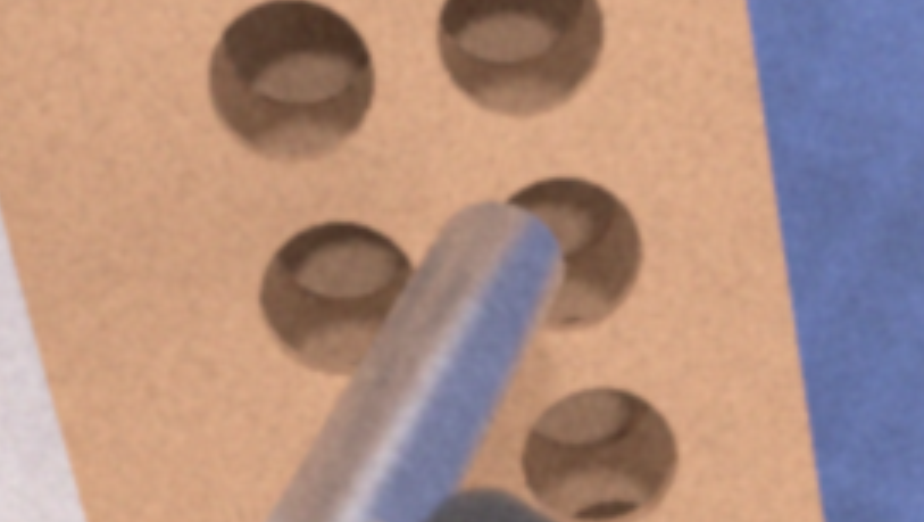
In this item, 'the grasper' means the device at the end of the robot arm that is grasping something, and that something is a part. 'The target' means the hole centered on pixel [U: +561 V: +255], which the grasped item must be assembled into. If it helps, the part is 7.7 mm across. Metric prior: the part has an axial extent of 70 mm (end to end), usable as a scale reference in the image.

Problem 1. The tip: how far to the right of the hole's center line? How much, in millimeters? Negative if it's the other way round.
-4
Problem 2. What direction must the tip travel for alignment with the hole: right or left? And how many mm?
right, 4 mm
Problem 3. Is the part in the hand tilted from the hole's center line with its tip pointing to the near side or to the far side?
near side
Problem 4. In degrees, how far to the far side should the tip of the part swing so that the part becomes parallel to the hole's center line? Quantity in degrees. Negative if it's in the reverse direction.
8
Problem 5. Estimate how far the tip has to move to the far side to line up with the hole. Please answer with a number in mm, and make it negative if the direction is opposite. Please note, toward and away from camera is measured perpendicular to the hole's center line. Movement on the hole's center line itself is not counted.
5
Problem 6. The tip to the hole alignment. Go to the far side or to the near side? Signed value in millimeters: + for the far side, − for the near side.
5
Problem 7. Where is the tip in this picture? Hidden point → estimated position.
(500,257)
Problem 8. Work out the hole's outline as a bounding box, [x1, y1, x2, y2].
[481, 177, 642, 332]
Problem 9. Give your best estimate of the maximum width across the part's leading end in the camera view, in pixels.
116 px
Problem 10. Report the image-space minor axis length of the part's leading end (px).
98 px
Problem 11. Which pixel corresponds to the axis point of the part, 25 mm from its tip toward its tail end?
(371,497)
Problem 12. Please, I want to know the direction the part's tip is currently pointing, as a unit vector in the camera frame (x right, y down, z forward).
[0.27, -0.53, 0.80]
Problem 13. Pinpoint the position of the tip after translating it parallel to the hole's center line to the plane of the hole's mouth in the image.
(490,199)
